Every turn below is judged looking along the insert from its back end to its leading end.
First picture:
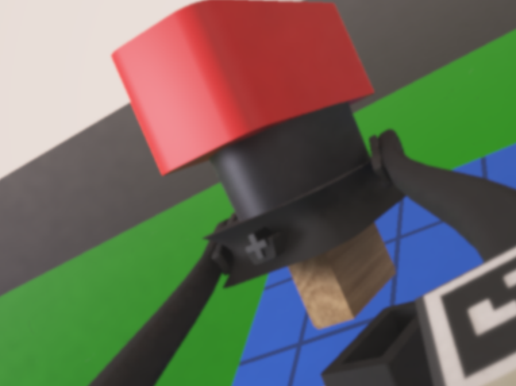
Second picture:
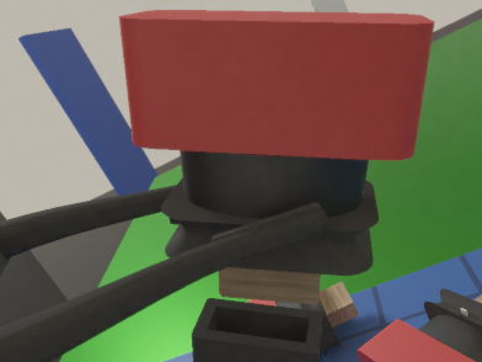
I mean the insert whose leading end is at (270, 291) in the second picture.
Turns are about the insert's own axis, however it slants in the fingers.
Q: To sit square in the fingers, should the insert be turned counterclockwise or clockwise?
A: Counterclockwise
